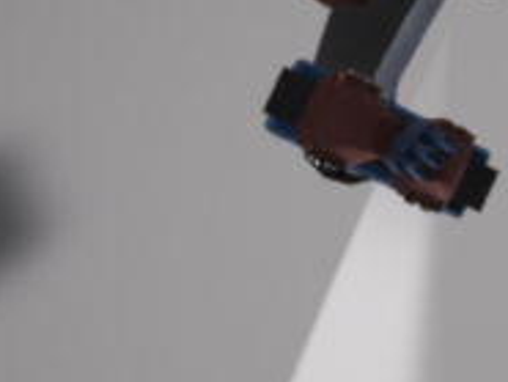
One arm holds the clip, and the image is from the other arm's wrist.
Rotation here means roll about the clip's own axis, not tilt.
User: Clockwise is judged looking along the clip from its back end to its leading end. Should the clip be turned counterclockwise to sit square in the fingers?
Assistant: No
